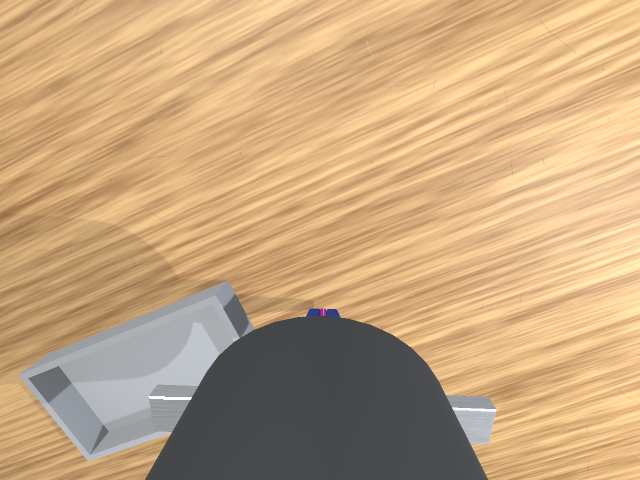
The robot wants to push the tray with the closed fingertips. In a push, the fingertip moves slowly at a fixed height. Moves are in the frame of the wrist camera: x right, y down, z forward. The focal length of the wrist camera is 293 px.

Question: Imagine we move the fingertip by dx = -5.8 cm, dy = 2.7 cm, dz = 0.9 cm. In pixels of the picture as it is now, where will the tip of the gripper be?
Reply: [223, 356]

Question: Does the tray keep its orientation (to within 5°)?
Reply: Yes
